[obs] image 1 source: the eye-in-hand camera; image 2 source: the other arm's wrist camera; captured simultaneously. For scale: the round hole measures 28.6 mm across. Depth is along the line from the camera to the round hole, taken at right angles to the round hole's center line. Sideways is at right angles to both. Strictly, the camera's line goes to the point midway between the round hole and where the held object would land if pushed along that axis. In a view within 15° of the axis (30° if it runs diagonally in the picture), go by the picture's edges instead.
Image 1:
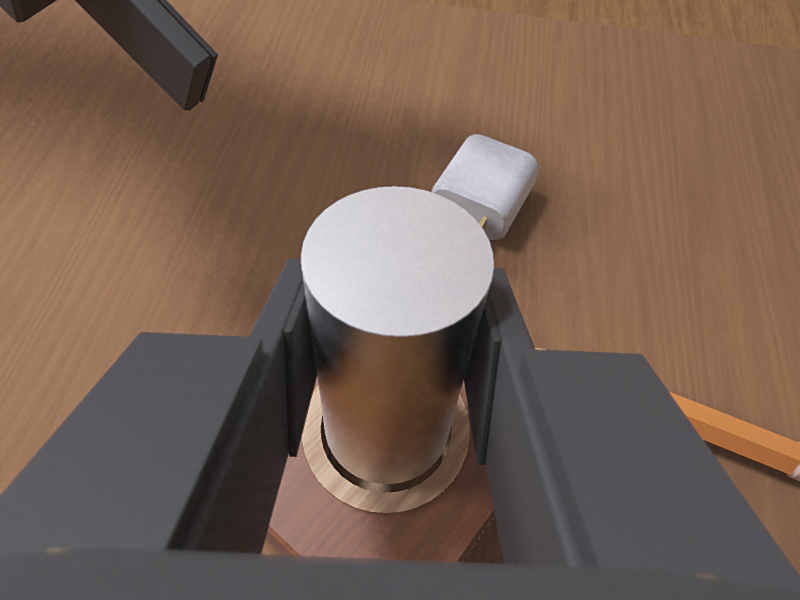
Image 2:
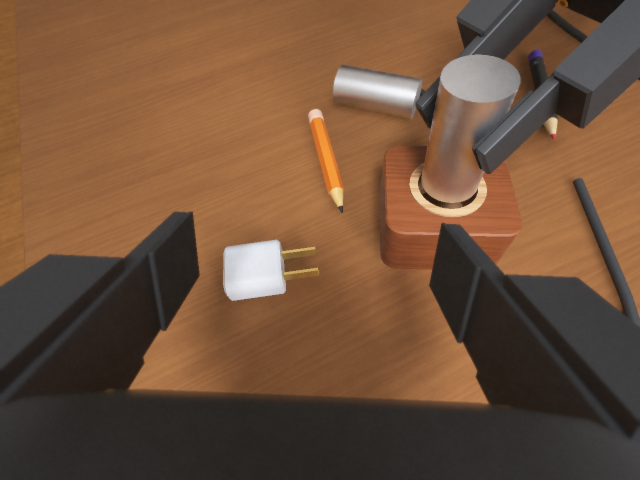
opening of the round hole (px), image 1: [386, 426]
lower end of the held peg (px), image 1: [387, 422]
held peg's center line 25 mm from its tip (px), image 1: [390, 365]
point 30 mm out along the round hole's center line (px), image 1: [388, 364]
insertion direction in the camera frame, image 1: [-0.03, 0.54, 0.84]
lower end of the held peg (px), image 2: [449, 180]
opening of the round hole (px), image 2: [447, 185]
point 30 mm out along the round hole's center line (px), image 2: [464, 138]
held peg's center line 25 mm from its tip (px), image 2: [460, 142]
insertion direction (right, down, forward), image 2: [0.07, 0.53, 0.85]
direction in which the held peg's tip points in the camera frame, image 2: [0.11, 0.51, 0.85]
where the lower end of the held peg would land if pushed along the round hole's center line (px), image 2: [447, 185]
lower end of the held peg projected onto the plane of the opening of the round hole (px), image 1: [386, 427]
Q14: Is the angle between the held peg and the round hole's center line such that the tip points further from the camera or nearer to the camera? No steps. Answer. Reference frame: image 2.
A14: further
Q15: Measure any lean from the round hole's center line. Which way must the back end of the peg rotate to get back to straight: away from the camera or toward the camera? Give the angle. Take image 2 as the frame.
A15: Away from the camera, 2°
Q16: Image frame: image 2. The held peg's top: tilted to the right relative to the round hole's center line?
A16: no
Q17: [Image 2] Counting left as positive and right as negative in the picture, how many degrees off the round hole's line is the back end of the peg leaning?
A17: 2°
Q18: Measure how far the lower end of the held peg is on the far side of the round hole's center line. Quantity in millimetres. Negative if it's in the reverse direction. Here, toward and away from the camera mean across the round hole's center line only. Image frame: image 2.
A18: 0
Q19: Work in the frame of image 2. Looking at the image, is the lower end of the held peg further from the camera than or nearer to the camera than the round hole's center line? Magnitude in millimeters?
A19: 0 mm
